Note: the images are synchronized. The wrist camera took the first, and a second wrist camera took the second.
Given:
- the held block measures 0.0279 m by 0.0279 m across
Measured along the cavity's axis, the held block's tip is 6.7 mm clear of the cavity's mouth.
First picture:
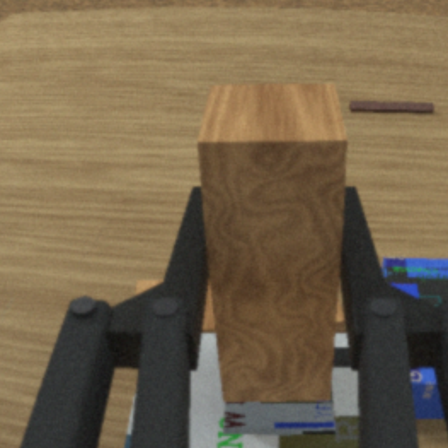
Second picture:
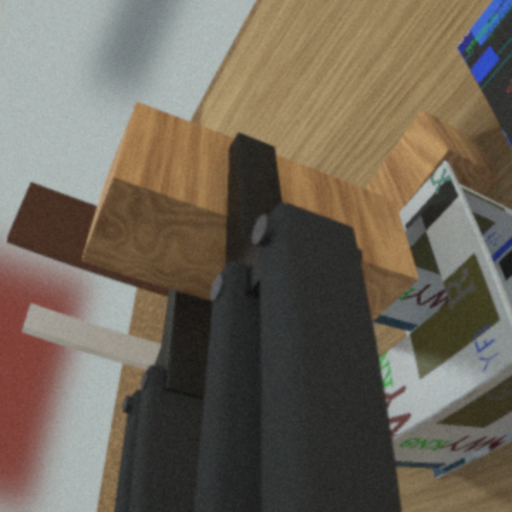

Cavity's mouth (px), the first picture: [279, 391]
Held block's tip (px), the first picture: [276, 362]
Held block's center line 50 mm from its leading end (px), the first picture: [274, 211]
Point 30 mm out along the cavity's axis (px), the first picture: [279, 313]
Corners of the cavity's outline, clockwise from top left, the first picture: [228, 352], [329, 352], [336, 434], [222, 434]
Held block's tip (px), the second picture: [375, 269]
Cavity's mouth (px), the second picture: [399, 288]
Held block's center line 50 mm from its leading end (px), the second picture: [207, 214]
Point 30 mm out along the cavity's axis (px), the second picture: [307, 258]
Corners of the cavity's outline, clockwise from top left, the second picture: [420, 215], [449, 301], [375, 360], [360, 277]
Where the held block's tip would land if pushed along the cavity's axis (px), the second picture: [394, 275]
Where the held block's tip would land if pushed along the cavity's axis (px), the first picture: [276, 377]

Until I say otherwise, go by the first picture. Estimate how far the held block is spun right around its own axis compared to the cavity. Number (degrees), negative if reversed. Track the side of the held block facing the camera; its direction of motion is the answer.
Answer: 0.0

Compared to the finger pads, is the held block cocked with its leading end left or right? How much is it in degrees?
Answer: Right, 0.7°

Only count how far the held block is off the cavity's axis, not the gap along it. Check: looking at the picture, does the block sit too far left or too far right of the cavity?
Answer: Too far left

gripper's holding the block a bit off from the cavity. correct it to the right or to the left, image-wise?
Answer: to the right

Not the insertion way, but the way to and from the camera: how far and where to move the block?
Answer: 5.1 mm closer to the camera

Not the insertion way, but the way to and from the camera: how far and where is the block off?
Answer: 5.1 mm too far from the camera
